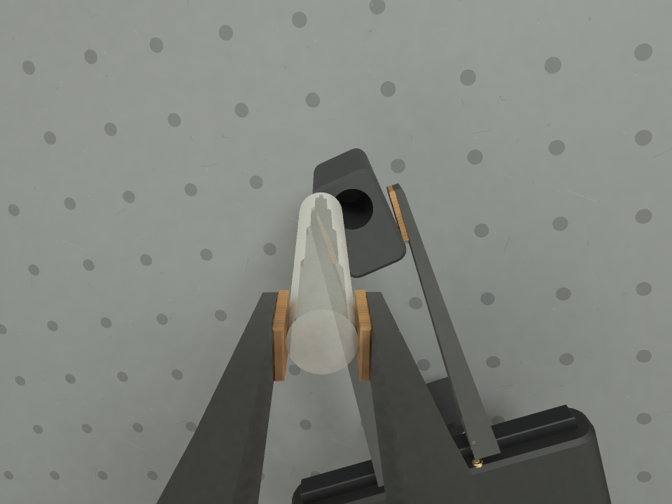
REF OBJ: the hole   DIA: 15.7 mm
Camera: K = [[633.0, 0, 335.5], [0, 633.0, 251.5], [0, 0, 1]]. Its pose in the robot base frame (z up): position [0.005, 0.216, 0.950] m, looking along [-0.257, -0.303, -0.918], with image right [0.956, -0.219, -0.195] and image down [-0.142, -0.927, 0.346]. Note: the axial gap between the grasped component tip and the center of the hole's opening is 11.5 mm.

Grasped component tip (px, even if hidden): x=320, y=212
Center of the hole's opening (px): x=352, y=209
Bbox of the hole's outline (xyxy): [331, 188, 373, 229]
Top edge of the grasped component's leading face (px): x=320, y=193
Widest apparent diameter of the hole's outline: 42 px
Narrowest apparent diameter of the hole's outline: 40 px
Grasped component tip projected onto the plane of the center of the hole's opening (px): x=320, y=204
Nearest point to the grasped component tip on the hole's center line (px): x=353, y=217

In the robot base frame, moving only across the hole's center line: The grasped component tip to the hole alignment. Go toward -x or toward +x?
+x

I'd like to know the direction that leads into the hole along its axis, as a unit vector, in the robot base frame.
[-0.22, 0.00, -0.98]

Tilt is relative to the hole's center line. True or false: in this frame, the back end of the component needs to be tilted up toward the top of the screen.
True

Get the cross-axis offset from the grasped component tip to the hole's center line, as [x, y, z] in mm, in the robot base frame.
[10.8, -4.3, -2.5]

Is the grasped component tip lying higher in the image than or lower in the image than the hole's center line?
Higher

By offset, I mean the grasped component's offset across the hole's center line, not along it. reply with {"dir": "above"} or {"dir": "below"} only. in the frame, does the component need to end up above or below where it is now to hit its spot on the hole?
{"dir": "below"}
